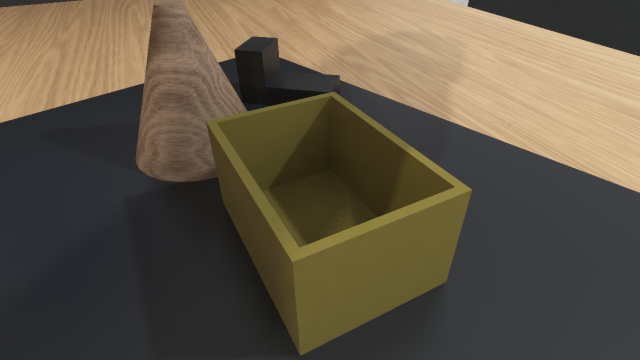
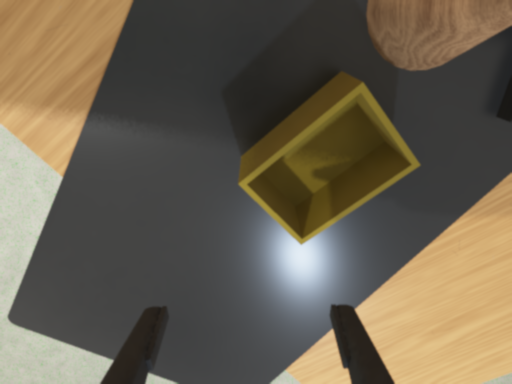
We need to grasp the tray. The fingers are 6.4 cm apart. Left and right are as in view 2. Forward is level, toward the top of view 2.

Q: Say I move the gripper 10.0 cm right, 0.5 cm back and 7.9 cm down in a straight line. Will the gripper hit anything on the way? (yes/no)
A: no
